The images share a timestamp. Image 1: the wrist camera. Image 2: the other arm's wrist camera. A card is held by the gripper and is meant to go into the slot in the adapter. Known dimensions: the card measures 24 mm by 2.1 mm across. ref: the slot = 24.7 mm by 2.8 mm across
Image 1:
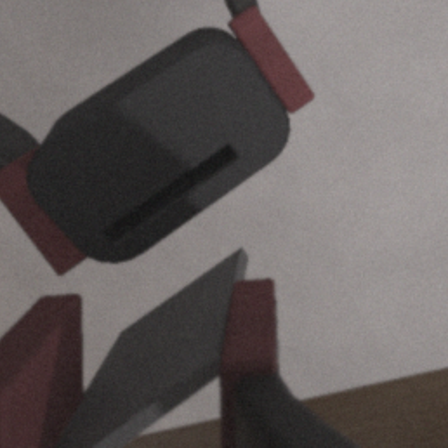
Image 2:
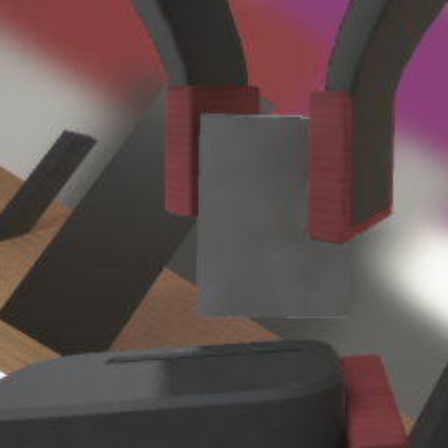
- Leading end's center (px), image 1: [185, 293]
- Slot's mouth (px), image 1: [170, 195]
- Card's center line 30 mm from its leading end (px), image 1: [132, 418]
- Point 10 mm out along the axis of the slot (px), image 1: [170, 226]
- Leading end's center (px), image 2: [273, 315]
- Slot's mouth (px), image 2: [209, 353]
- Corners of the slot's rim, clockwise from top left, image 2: [107, 363], [115, 357], [304, 344], [304, 349]
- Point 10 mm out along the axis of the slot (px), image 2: [209, 273]
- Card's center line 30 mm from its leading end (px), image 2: [279, 129]
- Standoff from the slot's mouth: 2.0 mm
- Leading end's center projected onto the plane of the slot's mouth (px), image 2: [273, 328]
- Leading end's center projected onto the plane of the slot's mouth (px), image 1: [185, 285]
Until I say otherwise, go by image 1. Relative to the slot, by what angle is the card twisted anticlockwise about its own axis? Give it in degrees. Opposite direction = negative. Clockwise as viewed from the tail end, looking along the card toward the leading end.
0
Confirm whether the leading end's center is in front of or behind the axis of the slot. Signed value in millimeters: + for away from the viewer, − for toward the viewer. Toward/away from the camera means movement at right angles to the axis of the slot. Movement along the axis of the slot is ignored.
+16.9
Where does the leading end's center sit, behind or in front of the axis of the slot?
Behind
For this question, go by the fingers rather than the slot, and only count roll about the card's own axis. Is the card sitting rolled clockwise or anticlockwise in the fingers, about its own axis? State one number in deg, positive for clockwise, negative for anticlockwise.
-32
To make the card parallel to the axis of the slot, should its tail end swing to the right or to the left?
Right
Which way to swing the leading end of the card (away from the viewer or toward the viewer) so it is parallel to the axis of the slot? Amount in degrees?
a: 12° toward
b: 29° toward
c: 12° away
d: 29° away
a
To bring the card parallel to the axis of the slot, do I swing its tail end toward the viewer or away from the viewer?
Away
